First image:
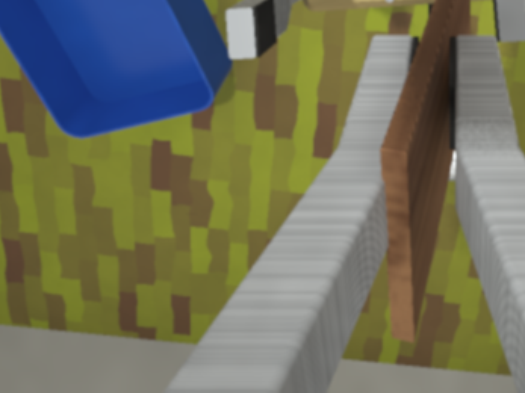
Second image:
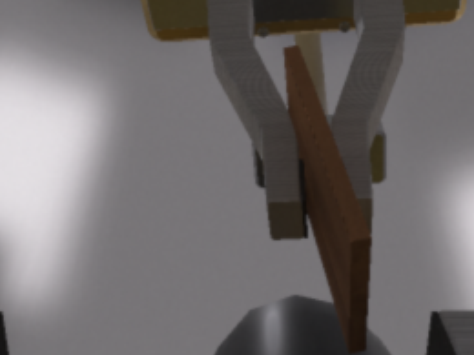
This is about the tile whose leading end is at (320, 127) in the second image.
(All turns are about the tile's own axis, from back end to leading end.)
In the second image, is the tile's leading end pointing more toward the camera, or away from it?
toward
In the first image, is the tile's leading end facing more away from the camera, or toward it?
away
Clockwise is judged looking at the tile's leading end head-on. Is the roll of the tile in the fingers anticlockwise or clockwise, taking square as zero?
anticlockwise
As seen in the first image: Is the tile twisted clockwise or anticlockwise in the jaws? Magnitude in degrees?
clockwise, 11°
